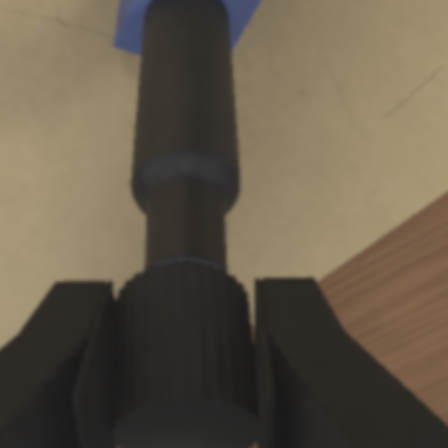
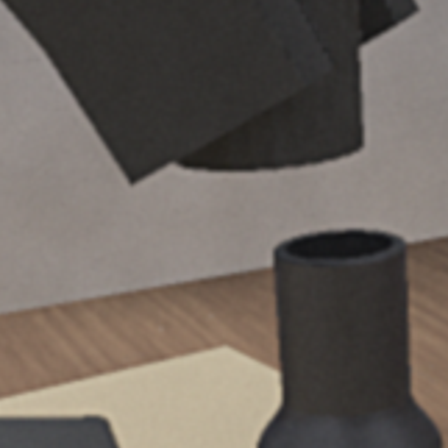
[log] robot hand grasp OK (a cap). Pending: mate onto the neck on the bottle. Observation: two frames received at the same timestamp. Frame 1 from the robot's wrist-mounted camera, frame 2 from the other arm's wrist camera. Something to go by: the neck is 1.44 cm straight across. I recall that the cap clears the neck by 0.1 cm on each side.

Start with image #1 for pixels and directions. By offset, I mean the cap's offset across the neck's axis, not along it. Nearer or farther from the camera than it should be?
nearer
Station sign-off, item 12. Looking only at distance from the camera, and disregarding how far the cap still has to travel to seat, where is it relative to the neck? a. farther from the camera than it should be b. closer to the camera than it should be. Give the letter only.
b
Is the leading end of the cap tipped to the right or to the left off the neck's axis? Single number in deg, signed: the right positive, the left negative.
-1
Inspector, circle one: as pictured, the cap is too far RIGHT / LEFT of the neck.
Left
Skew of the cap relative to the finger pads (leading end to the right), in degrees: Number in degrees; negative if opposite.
-3
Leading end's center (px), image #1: (182, 305)
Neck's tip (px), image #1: (186, 283)
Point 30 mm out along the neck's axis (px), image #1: (187, 443)
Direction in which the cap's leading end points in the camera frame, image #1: [-0.07, -0.80, 0.60]
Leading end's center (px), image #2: (267, 152)
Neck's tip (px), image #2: (339, 245)
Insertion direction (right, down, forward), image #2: [0.10, 0.92, 0.37]
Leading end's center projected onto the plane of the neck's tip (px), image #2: (273, 244)
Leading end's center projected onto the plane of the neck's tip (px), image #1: (182, 254)
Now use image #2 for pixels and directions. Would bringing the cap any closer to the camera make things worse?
No
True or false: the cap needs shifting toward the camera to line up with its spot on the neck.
True
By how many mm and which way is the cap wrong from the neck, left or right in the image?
7.1 mm left
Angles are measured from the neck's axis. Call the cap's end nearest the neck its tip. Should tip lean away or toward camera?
away
